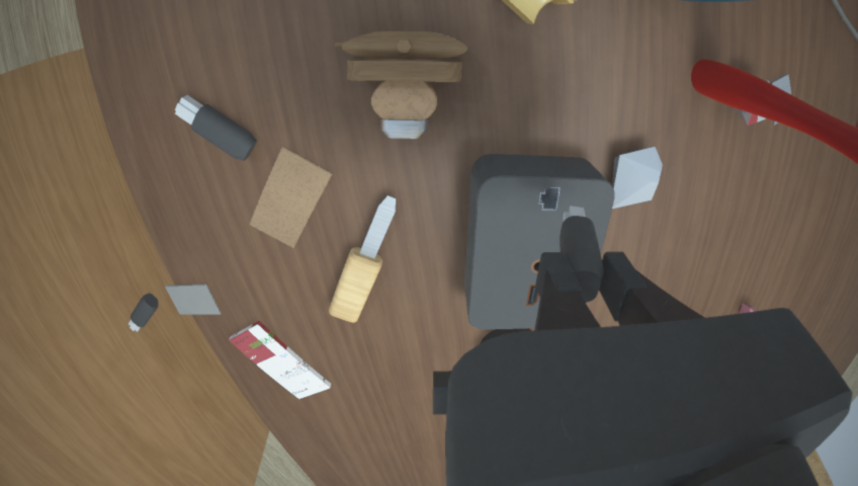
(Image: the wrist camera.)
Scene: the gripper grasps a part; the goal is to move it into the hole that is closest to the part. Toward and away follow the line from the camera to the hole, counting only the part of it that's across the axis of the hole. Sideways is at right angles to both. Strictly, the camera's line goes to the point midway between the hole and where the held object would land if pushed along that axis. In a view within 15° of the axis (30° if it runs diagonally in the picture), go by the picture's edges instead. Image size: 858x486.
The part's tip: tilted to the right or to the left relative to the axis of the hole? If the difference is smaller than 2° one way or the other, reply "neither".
Right
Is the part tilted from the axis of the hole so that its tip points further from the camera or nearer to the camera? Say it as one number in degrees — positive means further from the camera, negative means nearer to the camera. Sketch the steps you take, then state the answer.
Tip at [574, 217]
50 mm back along its center line: [582, 279]
If it were straight, that would be at [614, 284]
The difference has a component of 17.0 px nearer to the camera
At about 1.94 px/mm, that's 17.0 / 1.94 = 8.8 mm
Its back end leans asin(8.8 / 50) = 10° that way, so its tip points further from the camera
Answer: 10
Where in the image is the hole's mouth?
[551, 198]
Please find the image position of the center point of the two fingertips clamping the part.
[580, 268]
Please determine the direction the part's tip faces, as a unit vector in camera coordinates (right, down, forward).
[0.26, -0.50, 0.83]
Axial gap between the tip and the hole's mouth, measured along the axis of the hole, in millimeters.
25.8 mm
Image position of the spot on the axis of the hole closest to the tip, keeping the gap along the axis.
[565, 223]
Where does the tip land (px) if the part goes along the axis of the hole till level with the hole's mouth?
[559, 193]
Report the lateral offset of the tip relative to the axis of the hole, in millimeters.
5.0 mm
